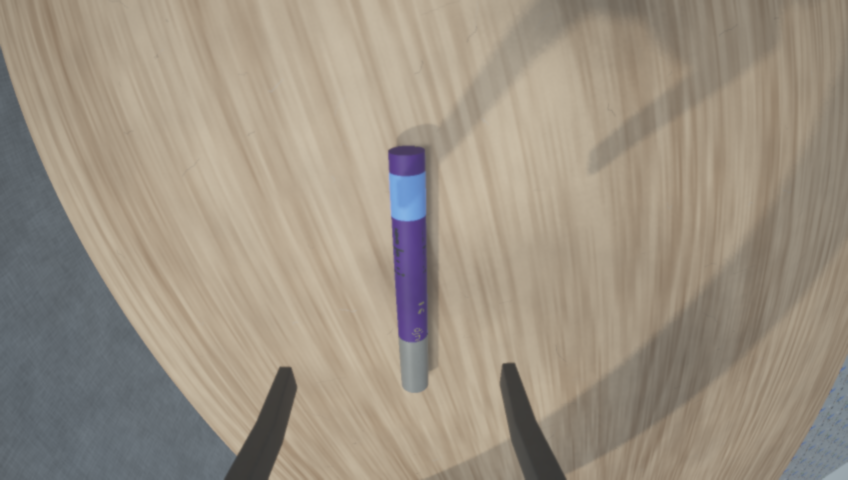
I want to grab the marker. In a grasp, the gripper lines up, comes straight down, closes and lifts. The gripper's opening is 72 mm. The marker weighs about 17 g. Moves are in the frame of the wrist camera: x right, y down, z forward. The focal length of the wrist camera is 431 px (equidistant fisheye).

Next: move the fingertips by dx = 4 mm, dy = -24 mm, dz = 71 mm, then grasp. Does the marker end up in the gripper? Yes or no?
Yes

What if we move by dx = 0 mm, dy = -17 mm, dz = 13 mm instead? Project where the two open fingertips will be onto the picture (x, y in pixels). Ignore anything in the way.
(302, 323) and (495, 319)

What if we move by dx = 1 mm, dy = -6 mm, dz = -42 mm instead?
(250, 405) and (532, 403)

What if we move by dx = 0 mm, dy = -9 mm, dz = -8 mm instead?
(286, 359) and (505, 355)
